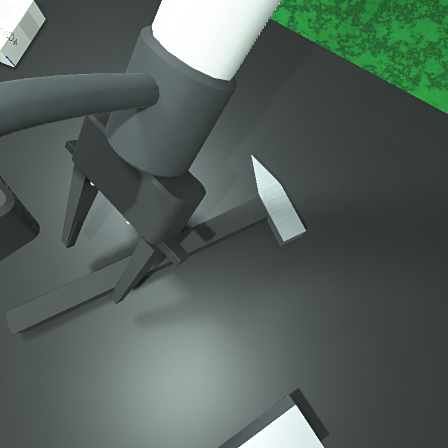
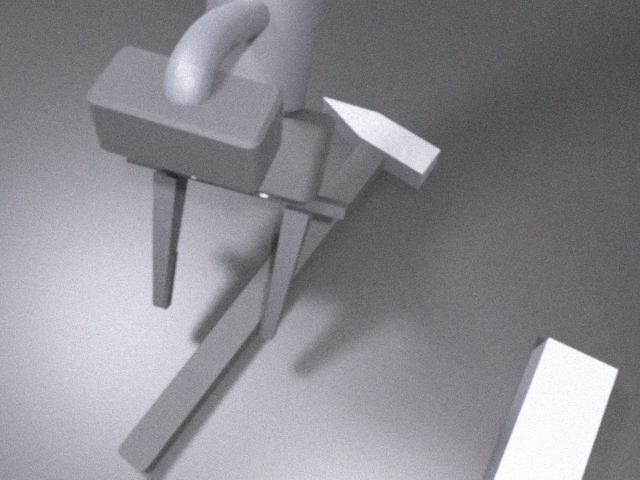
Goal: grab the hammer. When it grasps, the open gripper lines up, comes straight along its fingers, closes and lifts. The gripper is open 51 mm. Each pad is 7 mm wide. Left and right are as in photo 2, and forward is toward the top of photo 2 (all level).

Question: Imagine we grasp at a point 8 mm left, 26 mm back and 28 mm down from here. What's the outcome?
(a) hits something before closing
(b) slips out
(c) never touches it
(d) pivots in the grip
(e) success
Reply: d

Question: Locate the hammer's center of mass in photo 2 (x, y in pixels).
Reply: (367, 166)
